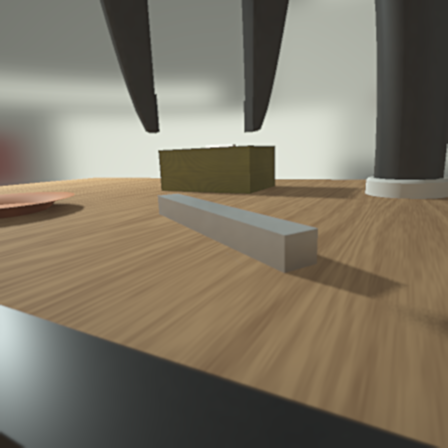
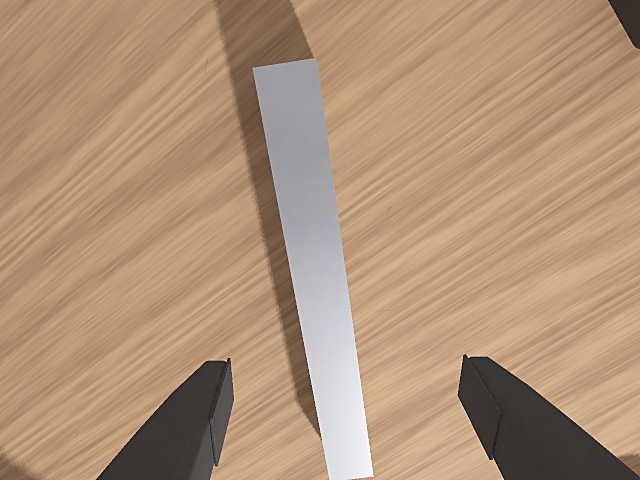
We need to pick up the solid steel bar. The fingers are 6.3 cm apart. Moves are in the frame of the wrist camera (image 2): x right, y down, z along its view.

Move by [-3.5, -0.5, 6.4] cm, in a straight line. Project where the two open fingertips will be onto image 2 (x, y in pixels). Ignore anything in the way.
[183, 316] and [328, 314]

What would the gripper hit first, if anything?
The solid steel bar

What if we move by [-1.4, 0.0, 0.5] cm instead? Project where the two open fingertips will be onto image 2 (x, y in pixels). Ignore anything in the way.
[186, 372] and [404, 369]

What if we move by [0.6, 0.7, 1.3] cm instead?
[260, 386] and [464, 383]

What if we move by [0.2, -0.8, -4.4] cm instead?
[188, 422] and [566, 414]

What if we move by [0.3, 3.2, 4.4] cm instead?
[265, 422] and [427, 418]

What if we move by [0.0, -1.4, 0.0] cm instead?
[232, 329] and [460, 326]

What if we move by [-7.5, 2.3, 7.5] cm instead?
[104, 372] and [241, 370]

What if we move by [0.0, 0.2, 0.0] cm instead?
[232, 386] and [460, 382]

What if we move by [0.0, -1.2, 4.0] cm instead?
[255, 310] and [423, 308]
